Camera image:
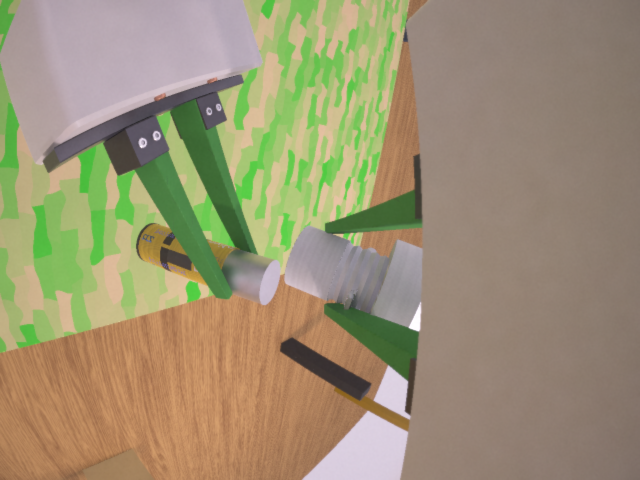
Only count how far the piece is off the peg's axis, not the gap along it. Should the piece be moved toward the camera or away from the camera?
away from the camera

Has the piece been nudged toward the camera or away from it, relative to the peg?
Toward it

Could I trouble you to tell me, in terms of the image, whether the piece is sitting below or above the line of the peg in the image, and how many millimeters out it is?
Above, 19 mm

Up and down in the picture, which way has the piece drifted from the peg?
Up

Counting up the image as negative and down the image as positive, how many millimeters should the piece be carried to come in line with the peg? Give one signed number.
+19 mm

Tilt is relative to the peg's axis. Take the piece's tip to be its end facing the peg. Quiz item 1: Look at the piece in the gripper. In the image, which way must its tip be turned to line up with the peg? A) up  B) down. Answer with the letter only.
B

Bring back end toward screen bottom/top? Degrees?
Toward screen top, 6°

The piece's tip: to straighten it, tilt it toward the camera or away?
Away, by 4°.
